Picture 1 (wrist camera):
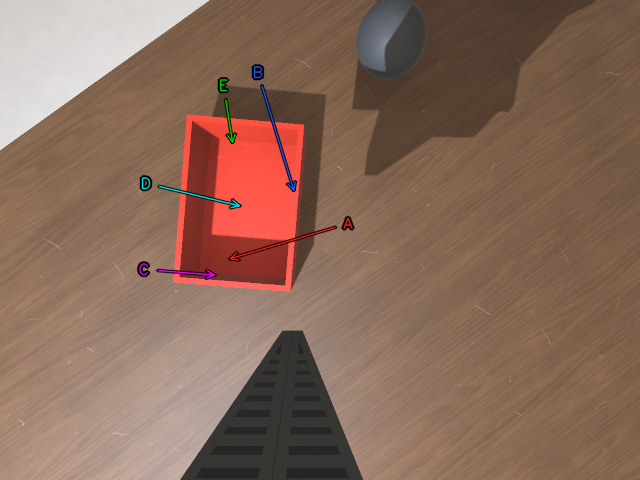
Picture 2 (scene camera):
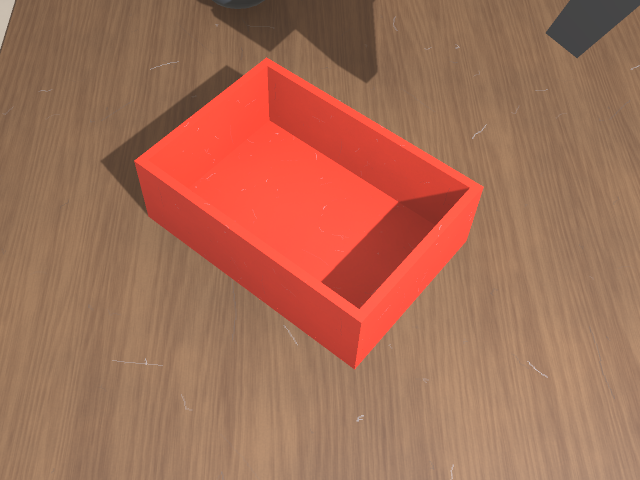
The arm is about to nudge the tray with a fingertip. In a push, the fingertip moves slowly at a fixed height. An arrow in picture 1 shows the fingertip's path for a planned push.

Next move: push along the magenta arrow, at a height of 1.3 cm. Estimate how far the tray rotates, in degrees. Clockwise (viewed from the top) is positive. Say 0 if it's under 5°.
-18
